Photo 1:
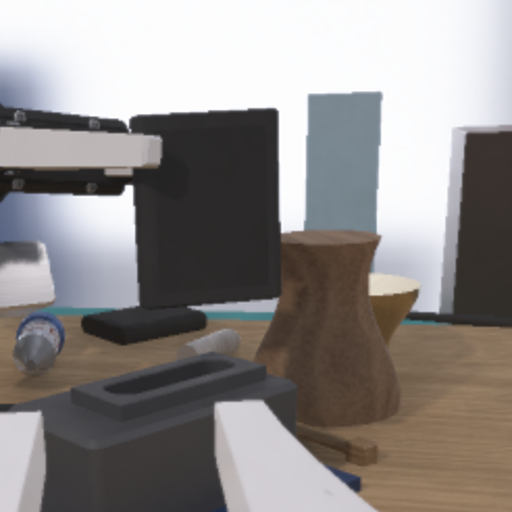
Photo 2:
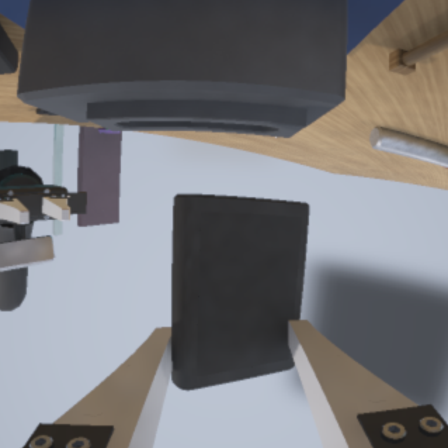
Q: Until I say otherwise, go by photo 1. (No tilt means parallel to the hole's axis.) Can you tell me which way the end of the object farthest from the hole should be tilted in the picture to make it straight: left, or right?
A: Right

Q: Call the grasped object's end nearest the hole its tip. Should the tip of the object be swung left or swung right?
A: It should be swung left.

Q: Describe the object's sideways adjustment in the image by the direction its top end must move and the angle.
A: Right, 1.6°

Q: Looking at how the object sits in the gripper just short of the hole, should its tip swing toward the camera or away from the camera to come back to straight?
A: Its tip should swing 3.3° away from the camera.

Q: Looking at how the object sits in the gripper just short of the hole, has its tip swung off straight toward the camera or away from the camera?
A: Its tip has swung 3.3° toward the camera.

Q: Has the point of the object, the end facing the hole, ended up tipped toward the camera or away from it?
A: Toward the camera

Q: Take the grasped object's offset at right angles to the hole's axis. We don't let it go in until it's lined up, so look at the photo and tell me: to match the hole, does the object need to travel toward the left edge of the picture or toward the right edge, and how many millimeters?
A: Toward the left edge, 13 mm

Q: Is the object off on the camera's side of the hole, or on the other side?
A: the other side

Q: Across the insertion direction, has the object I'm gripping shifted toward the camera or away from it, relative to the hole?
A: It has shifted away from the camera.

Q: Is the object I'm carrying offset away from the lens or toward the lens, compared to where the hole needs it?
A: It's offset away from the lens.
